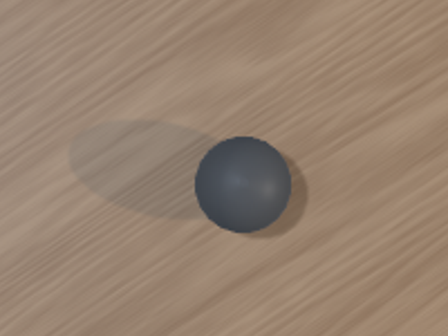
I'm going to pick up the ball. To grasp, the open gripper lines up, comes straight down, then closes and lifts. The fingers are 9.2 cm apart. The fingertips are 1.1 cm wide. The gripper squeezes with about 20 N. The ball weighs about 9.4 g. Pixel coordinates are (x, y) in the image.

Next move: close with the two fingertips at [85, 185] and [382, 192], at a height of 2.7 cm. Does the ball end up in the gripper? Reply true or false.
false
